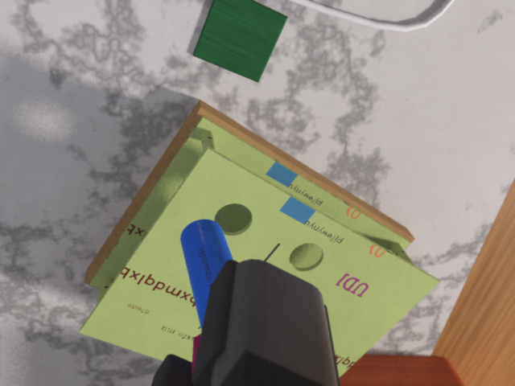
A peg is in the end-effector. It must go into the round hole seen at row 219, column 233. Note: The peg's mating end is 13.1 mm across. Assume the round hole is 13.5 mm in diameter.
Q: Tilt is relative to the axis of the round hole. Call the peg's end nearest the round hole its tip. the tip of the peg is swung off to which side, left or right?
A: left
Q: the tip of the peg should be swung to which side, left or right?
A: right
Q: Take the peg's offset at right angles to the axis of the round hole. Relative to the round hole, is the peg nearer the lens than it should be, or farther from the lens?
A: Nearer
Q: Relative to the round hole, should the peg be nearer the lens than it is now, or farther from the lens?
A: Farther
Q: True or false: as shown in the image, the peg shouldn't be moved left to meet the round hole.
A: True
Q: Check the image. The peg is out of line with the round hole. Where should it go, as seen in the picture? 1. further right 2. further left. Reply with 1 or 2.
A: 1
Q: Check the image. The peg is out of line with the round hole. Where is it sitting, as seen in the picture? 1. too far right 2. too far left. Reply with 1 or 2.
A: 2
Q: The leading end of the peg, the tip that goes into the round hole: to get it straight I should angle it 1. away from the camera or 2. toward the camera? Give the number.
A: 1
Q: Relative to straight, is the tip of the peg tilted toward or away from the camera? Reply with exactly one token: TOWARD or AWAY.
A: TOWARD
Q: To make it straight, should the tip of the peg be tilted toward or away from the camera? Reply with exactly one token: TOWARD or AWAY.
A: AWAY
